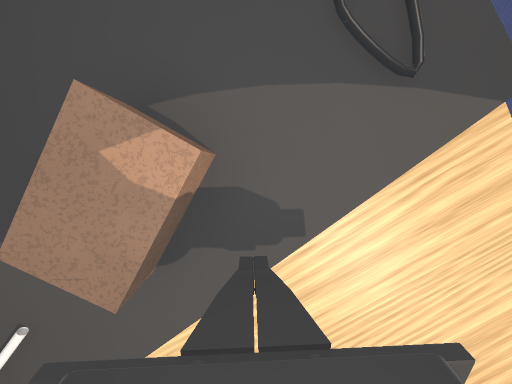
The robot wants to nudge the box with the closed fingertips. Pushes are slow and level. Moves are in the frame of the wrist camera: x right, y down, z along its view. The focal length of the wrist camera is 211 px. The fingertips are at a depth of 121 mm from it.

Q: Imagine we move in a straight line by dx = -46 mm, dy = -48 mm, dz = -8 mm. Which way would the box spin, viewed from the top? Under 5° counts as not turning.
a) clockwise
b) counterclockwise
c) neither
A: b

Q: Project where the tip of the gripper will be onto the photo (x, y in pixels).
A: (168, 176)

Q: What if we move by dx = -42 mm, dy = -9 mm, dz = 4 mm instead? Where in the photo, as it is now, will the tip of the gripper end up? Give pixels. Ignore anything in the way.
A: (183, 243)

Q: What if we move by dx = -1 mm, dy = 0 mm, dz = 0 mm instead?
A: (251, 260)
